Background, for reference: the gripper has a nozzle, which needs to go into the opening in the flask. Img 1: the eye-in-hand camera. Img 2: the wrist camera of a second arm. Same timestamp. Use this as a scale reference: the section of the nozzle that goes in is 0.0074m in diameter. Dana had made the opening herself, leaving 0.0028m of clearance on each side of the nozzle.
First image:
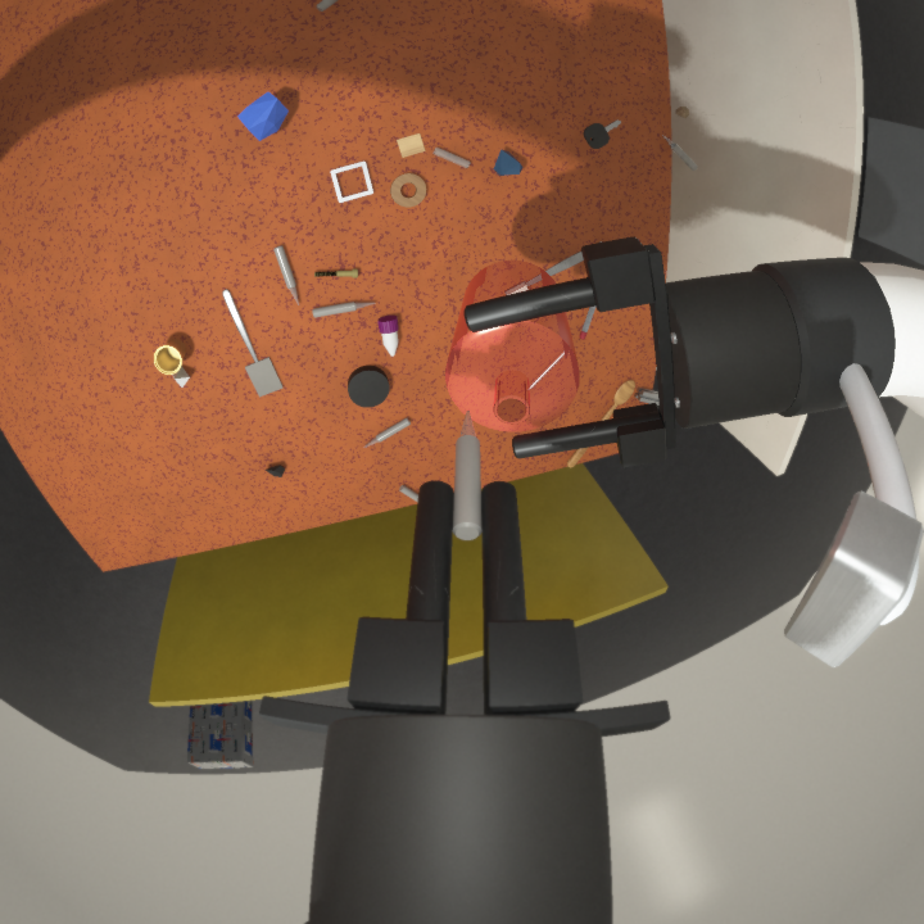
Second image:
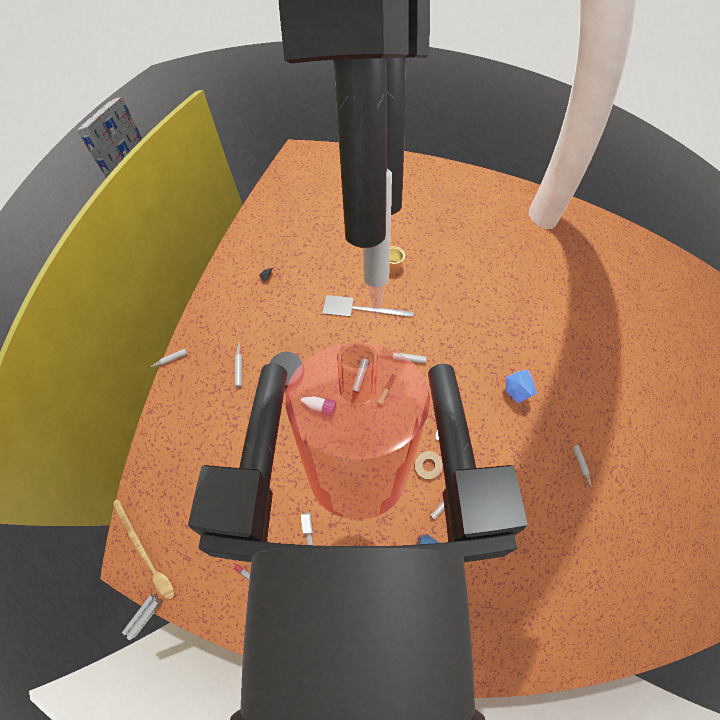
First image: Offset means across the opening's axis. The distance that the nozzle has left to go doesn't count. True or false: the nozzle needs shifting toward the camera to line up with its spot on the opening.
False
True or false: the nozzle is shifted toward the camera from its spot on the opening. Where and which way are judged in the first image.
True
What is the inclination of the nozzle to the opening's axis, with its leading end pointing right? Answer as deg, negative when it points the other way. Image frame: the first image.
-5
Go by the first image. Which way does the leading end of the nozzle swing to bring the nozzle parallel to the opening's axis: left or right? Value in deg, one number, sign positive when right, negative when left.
5
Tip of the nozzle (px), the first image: (468, 411)
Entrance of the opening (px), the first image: (511, 410)
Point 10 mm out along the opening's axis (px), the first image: (511, 424)
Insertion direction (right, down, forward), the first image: [0.11, -0.69, 0.72]
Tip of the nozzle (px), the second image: (376, 317)
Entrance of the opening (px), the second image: (357, 355)
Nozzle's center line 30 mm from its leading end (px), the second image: (376, 259)
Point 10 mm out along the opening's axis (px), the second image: (357, 337)
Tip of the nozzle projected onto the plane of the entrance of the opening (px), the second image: (375, 326)
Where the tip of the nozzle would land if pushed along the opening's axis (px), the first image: (469, 404)
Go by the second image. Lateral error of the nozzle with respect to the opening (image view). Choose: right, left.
Right
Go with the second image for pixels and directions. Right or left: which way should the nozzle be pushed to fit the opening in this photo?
It should be pushed to the left.
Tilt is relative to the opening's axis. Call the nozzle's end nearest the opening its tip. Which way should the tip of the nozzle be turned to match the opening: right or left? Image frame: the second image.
Left
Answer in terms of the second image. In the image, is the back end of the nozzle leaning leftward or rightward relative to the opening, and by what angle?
Leftward, 2°
